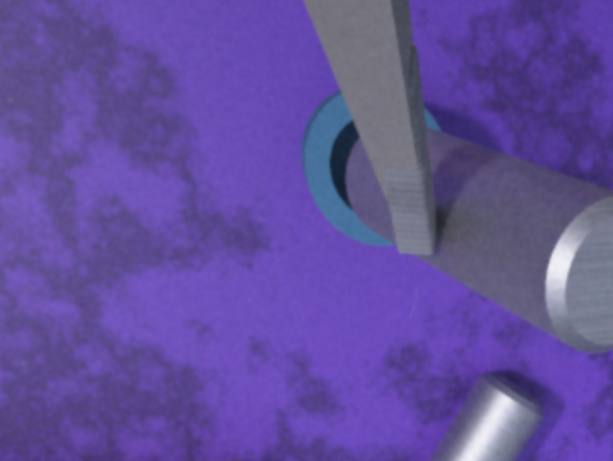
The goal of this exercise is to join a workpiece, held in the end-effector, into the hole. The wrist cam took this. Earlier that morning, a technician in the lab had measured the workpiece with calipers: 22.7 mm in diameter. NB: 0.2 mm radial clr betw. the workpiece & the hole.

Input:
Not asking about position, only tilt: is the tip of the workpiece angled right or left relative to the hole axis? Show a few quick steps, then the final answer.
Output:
Tip at (393, 178)
50 mm back along its center line: (514, 234)
If it were straight, that would be at (428, 203)
The difference has a component of 87.2 px right
At about 5.92 px/mm, that's 87.2 / 5.92 = 14.7 mm
Its rear end leans asin(14.7 / 50) = 17° that way, so its tip points left
Answer: left

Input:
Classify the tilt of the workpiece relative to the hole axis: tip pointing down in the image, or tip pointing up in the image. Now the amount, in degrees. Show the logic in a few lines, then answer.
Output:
Tip at (393, 178)
50 mm back along its center line: (514, 234)
If it were straight, that would be at (428, 203)
The difference has a component of 35.2 px down in the image
At about 6.51 px/mm, that's 35.2 / 6.51 = 5.4 mm
Its rear end leans asin(5.4 / 50) = 6° that way, so its tip points up in the image
Answer: up, 6 degrees
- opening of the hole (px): (379, 168)
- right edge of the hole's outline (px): (427, 167)
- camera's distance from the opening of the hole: 23.7 cm
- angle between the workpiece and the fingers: 53 degrees
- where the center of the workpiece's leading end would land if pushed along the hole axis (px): (379, 168)
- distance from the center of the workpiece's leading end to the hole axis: 0.1 mm
